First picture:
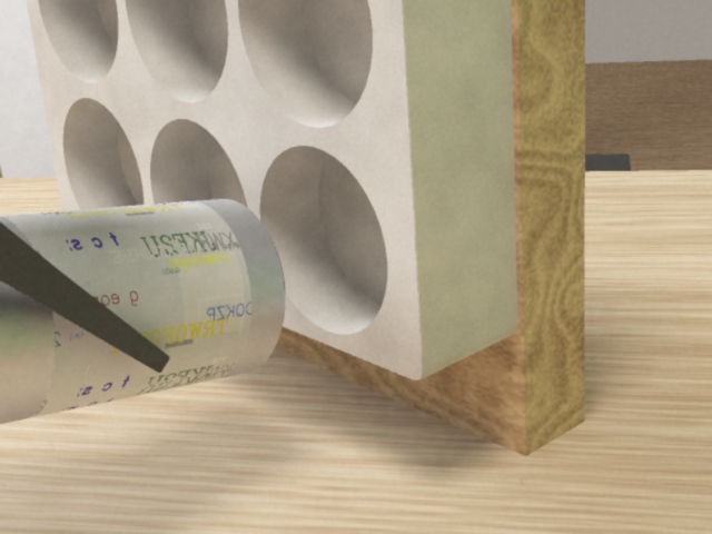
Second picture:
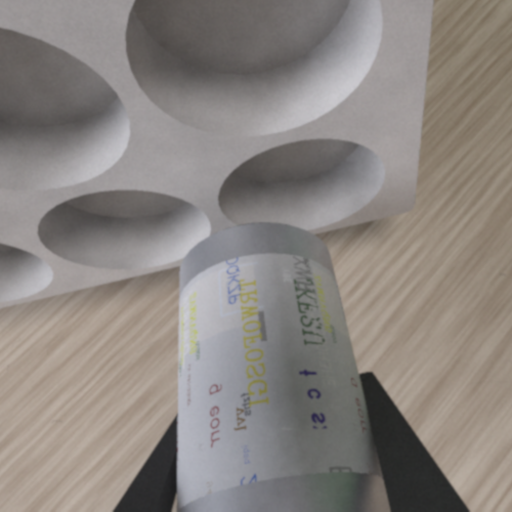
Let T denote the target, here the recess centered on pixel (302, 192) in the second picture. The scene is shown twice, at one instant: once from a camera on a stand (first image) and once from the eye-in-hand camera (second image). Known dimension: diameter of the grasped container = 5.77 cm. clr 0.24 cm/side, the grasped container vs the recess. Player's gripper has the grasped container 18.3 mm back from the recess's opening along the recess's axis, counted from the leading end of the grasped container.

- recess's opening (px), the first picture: (320, 241)
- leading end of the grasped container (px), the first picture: (234, 286)
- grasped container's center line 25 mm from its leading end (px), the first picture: (169, 295)
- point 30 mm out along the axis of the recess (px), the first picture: (244, 268)
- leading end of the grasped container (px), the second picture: (256, 267)
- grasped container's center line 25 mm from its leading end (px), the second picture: (262, 325)
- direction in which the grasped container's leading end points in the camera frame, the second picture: [-0.14, -0.76, 0.64]
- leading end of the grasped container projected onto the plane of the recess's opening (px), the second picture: (250, 225)
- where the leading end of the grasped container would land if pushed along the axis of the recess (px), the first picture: (277, 270)
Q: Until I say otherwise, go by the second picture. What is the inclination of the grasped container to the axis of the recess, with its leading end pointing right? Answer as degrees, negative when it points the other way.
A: 1
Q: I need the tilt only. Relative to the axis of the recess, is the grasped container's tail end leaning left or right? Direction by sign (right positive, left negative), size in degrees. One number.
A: -1
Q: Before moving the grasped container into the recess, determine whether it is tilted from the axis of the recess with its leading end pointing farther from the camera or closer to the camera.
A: farther
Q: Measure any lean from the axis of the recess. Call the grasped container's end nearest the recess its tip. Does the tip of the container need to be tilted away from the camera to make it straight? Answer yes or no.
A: no
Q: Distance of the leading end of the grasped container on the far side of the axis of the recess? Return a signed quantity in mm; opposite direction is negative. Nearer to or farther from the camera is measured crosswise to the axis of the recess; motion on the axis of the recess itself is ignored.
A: 18.3
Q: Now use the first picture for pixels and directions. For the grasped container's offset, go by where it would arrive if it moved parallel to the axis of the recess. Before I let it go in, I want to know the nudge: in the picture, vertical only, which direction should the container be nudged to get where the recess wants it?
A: Up
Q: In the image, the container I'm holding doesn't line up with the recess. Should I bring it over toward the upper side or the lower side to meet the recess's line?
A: upper
